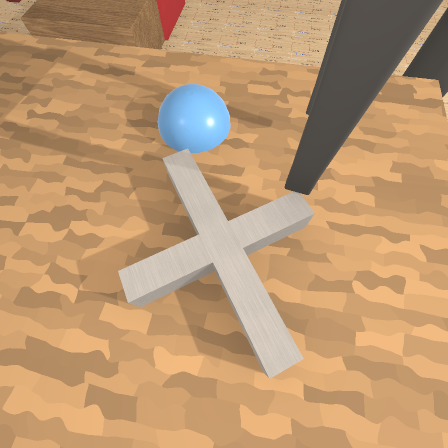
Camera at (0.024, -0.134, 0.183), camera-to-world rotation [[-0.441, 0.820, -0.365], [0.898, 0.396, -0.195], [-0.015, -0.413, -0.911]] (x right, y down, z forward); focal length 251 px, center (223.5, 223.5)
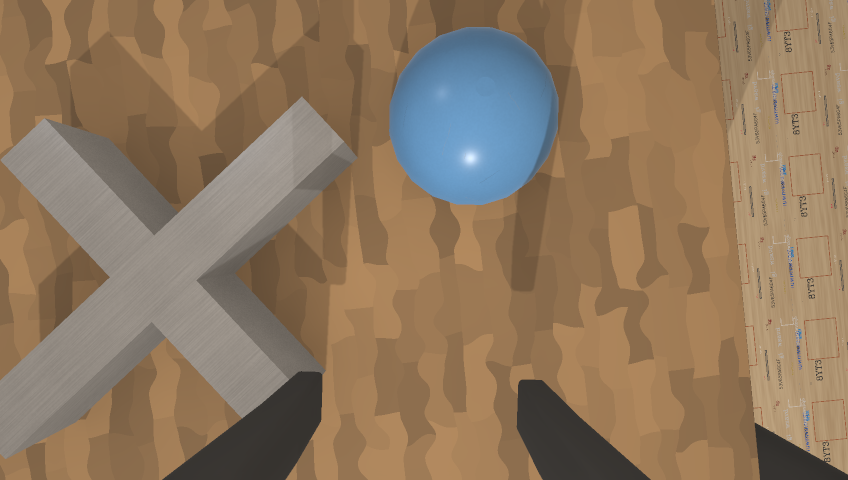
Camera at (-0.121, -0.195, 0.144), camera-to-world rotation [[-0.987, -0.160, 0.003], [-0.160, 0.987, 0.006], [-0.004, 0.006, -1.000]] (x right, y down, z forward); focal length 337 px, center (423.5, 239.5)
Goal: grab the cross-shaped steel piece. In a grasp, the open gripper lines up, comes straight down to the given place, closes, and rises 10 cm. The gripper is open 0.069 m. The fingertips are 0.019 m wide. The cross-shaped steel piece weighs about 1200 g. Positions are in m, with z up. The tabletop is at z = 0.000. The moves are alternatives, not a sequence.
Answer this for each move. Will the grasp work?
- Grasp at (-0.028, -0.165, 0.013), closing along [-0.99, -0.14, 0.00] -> Yes
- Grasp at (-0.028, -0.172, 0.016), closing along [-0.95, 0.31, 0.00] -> No
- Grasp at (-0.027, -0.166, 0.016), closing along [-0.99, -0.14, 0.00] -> Yes
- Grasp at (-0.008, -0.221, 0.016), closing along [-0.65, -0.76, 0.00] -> No
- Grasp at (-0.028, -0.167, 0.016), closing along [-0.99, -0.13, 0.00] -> Yes
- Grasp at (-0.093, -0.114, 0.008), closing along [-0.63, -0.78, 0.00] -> No
